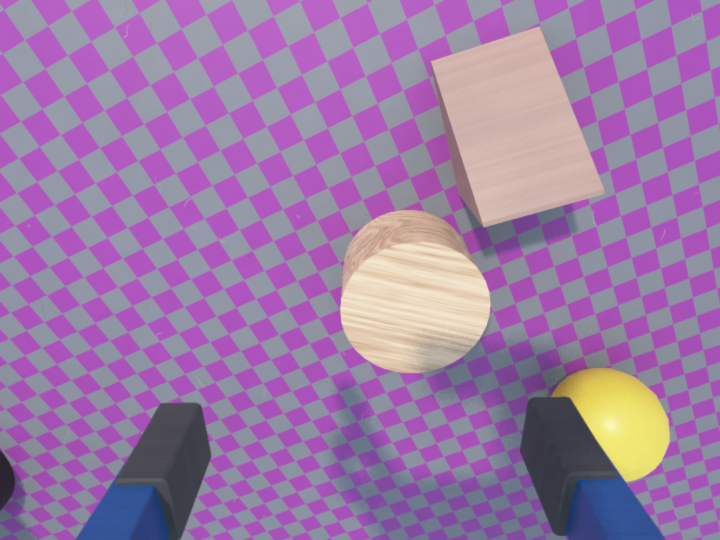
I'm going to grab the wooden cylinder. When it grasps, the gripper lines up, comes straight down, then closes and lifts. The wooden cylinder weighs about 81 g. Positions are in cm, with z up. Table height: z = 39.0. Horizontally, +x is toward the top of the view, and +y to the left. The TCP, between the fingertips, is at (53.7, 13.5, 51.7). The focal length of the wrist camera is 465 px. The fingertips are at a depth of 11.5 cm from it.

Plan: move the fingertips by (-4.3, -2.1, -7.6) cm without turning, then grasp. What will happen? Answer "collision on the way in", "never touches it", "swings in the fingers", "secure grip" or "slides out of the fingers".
never touches it

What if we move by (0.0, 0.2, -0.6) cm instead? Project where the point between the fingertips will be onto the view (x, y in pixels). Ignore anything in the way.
(356, 410)

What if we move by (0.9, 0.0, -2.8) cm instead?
(363, 334)

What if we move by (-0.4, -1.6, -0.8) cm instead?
(423, 416)

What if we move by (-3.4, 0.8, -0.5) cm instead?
(335, 506)

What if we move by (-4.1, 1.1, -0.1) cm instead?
(325, 534)

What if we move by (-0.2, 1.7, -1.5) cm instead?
(303, 395)

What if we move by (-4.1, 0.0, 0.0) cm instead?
(364, 538)
